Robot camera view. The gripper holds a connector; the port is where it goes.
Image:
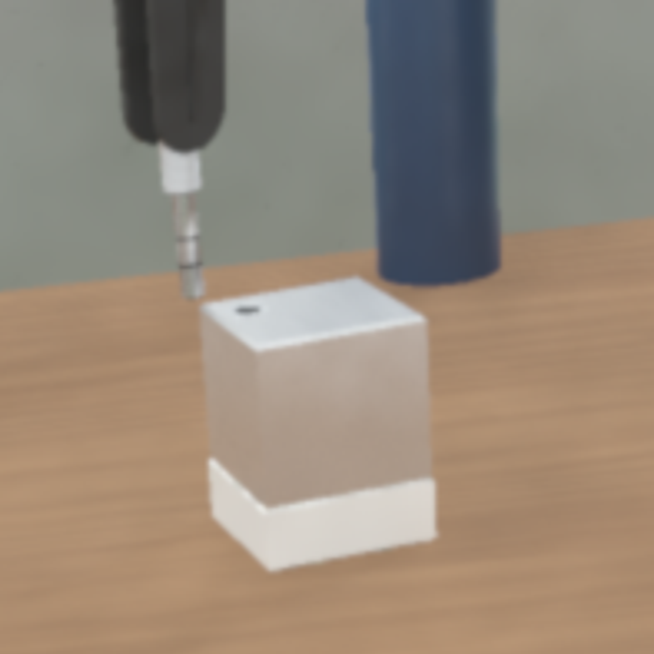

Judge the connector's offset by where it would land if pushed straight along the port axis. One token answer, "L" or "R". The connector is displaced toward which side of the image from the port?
L
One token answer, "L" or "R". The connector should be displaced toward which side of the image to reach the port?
R
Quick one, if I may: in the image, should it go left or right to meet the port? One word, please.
right
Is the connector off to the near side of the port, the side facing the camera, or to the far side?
far
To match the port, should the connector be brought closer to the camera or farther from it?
Closer
